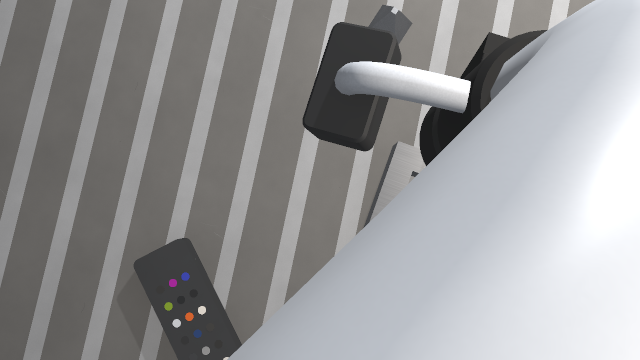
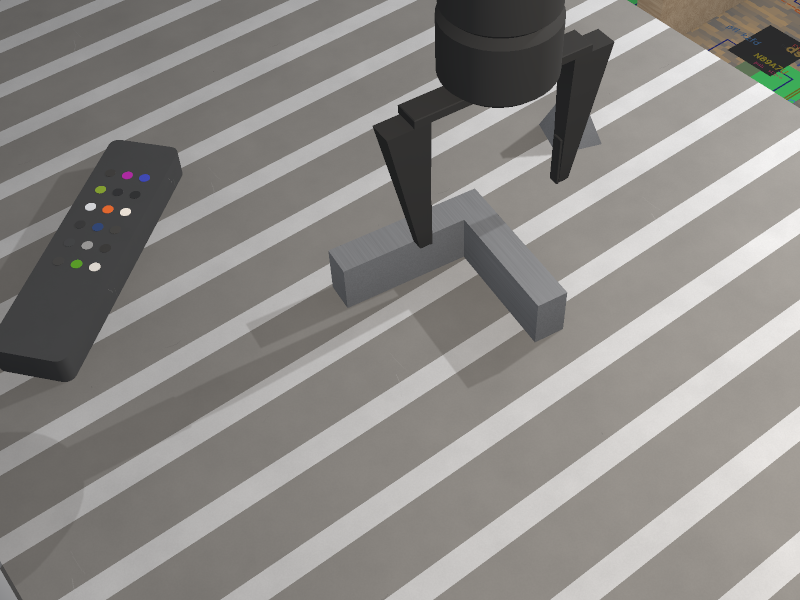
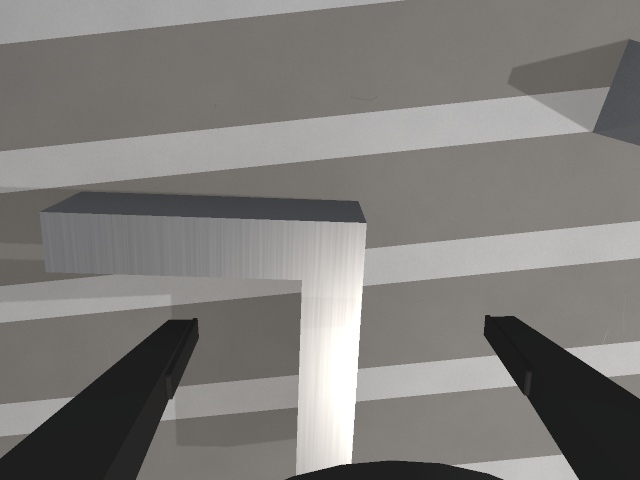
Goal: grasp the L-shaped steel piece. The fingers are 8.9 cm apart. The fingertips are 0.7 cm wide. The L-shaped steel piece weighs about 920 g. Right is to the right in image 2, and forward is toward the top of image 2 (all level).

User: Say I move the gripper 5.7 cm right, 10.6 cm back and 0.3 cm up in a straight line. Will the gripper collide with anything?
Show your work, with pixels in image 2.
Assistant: Path of the gripper's tip: (492, 210) to (610, 345)
Height above the table: 4.3 cm to 4.6 cm
Nothing is in the way.
Answer: No.
